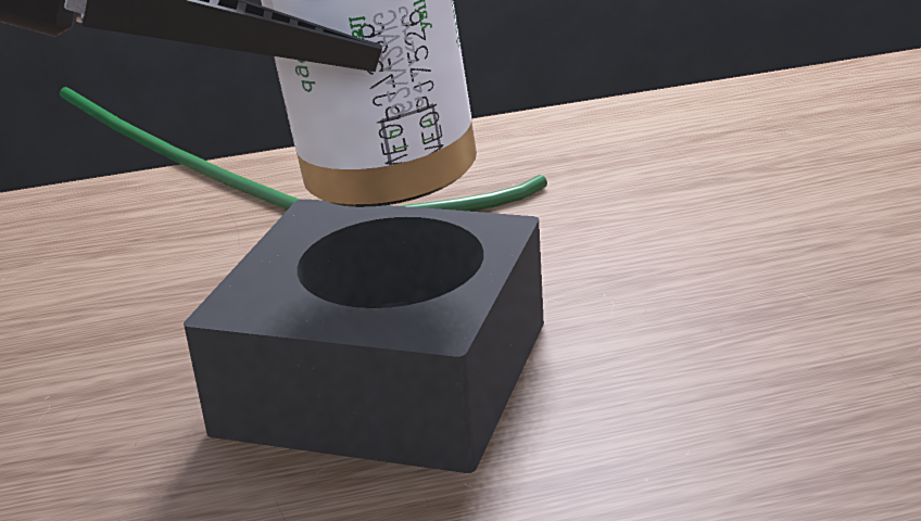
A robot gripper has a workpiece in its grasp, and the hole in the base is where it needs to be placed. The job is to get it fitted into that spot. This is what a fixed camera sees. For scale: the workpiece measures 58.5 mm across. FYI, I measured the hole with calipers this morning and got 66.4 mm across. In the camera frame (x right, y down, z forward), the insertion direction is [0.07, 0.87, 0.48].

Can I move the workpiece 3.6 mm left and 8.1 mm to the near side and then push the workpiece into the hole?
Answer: Not yet. That move goes the wrong way. Tilt the workpiece's rear end 4 degrees right, pivoting on its bottom. Shift the workpiece 3.6 mm left and 8.1 mm to the far side. Then push it straight in.

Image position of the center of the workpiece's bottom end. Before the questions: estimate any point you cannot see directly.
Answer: x=390, y=170

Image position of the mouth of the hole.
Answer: x=390, y=259

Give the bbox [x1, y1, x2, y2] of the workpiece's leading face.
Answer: [310, 137, 471, 206]

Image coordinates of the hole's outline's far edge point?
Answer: x=386, y=218

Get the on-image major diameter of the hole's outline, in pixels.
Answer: 188 px

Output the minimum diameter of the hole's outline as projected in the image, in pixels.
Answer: 89 px

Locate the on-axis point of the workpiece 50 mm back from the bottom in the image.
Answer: x=363, y=26

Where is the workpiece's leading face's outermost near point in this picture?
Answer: x=394, y=204

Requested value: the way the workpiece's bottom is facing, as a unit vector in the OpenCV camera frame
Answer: [0.15, 0.87, 0.47]

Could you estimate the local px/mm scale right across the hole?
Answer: 2.8

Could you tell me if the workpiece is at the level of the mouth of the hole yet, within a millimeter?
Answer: no

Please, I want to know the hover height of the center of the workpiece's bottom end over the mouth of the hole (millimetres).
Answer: 38.1 mm

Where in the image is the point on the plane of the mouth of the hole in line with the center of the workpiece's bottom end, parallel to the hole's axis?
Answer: x=401, y=269
